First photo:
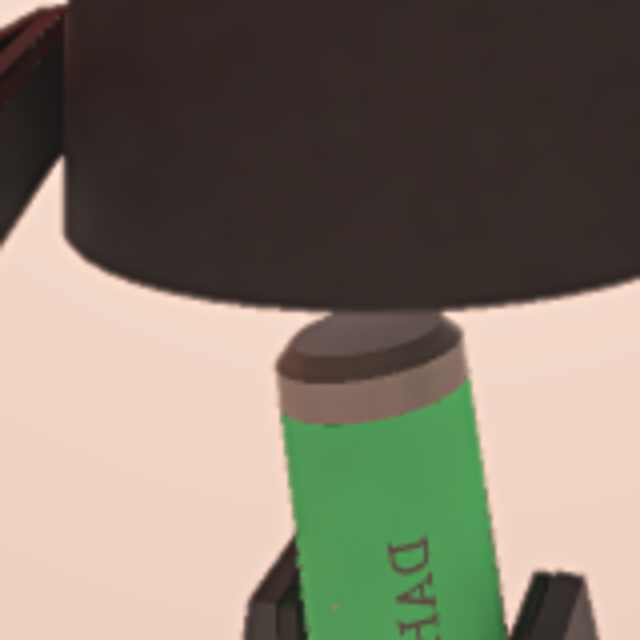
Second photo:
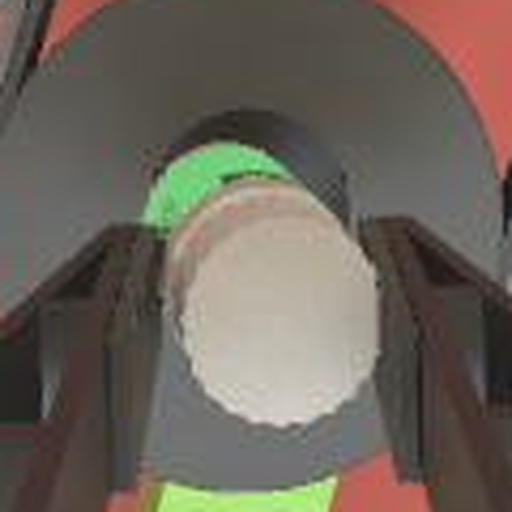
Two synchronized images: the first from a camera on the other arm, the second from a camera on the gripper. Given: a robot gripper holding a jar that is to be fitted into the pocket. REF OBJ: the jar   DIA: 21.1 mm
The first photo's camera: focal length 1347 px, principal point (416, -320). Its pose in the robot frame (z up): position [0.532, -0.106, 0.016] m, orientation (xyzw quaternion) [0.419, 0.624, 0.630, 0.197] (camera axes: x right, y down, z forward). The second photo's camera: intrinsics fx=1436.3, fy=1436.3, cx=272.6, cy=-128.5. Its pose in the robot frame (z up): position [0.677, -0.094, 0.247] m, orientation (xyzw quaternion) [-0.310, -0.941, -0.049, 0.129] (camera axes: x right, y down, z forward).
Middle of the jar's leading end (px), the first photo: (366, 328)
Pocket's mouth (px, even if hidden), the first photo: (398, 211)
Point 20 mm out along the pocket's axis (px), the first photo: (401, 401)
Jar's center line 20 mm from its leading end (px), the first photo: (393, 522)
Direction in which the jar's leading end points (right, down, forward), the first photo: [-0.15, -0.98, 0.16]
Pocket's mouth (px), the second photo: (249, 211)
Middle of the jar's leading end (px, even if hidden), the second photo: (221, 221)
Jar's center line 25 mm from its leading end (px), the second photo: (247, 261)
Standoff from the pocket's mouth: 12.4 mm
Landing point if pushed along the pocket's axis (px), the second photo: (223, 204)
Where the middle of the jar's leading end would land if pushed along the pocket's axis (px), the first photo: (365, 211)
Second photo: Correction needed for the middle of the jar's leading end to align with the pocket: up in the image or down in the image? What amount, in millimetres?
0.9 mm down
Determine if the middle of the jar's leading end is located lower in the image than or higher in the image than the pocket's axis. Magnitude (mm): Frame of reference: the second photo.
0.9 mm higher
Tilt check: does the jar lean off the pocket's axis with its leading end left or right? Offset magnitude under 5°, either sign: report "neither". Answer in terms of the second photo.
Left
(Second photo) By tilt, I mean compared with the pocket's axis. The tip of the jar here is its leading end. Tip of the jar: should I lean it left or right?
Right.
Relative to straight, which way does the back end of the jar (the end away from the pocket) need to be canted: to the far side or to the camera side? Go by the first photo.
Far side
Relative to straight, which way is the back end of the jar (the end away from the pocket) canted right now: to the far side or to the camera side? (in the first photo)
Camera side
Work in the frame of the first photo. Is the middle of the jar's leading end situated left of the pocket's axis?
Yes
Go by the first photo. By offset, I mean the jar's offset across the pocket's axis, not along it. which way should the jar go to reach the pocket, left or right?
right
